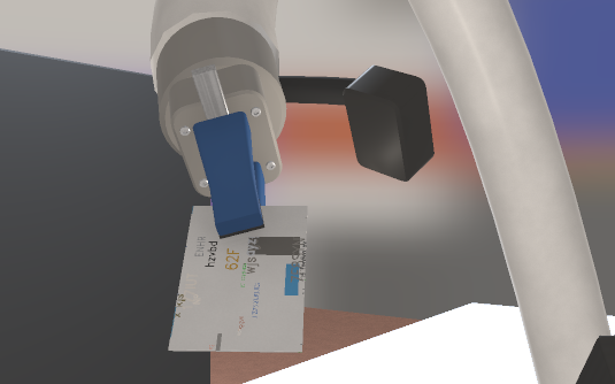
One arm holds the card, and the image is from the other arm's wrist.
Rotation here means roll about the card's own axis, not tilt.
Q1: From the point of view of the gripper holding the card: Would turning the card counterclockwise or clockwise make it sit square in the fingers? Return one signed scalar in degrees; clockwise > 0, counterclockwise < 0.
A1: 10
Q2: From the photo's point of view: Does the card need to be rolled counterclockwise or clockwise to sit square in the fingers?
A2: counterclockwise
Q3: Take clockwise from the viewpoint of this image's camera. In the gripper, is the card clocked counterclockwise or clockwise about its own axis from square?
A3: clockwise
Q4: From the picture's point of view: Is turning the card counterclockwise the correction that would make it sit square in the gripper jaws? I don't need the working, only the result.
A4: yes
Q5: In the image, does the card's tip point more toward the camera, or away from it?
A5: toward
